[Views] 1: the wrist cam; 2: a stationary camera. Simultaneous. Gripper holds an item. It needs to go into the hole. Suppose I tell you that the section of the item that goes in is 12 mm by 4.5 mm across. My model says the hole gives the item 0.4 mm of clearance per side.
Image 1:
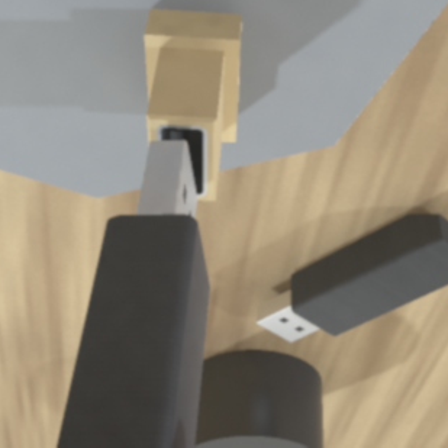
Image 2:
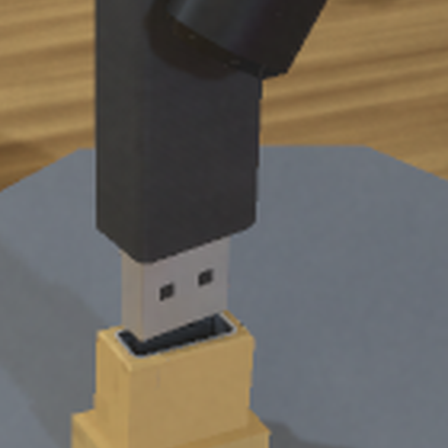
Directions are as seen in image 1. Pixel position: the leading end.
[174, 170]

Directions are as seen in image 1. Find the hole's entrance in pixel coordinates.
[182, 162]

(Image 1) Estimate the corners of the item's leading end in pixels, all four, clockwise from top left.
[149, 139], [186, 138], [197, 198], [163, 199]

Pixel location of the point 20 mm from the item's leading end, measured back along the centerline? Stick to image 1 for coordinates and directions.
[151, 317]

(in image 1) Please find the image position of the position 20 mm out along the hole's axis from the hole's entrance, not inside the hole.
[162, 302]

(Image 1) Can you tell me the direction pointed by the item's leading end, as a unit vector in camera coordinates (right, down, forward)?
[-0.01, -0.68, 0.73]

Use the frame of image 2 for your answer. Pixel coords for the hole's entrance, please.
[175, 332]

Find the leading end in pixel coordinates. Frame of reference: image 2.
[174, 317]

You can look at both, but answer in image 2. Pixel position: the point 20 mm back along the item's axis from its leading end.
[177, 164]

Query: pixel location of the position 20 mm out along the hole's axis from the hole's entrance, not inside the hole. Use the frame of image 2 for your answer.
[184, 180]

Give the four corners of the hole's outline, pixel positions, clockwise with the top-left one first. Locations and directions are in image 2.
[116, 333], [213, 308], [235, 331], [137, 357]

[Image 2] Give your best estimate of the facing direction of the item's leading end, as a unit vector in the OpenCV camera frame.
[0.02, 0.76, 0.64]

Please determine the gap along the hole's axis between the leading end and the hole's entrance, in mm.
1 mm

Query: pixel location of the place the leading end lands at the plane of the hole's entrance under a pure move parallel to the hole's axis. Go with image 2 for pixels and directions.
[173, 328]

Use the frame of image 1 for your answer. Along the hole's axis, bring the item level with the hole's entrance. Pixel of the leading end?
[176, 161]

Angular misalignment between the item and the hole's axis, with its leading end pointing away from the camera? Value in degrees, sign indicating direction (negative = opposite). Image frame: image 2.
+1

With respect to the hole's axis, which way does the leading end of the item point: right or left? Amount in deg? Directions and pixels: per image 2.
Right, 2 degrees

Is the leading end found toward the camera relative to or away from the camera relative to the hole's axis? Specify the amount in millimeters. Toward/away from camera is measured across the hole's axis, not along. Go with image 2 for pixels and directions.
Away, 1 mm

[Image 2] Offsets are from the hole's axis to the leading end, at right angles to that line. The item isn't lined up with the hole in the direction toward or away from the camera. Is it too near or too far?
Too far

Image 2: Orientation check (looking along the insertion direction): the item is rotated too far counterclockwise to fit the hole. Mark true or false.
True

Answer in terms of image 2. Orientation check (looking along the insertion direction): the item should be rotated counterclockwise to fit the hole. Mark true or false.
False

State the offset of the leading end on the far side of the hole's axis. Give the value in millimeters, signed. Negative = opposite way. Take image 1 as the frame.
0
